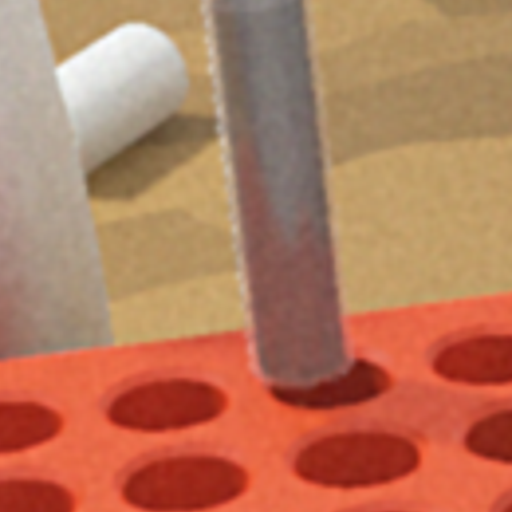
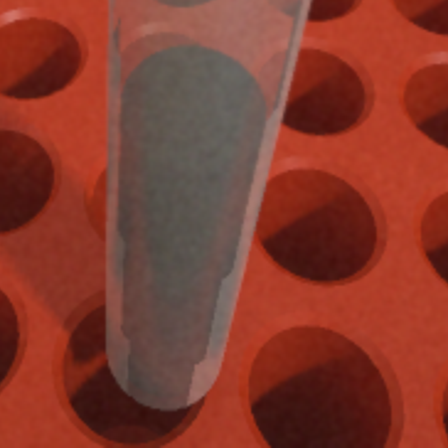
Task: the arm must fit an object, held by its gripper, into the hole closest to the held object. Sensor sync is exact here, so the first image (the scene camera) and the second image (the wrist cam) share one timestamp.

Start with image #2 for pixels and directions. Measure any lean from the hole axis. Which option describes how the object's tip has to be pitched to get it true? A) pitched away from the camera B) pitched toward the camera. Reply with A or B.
B
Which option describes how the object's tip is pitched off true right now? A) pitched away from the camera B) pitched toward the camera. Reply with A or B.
A
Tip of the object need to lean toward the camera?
Yes
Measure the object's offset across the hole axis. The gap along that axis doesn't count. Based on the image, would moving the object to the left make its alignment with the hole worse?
No
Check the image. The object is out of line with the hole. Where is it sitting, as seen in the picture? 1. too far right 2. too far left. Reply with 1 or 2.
1
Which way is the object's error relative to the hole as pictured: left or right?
Right
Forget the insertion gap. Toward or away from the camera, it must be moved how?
Toward the camera
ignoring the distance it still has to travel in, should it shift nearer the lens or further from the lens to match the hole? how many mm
nearer the lens, 1.4 mm
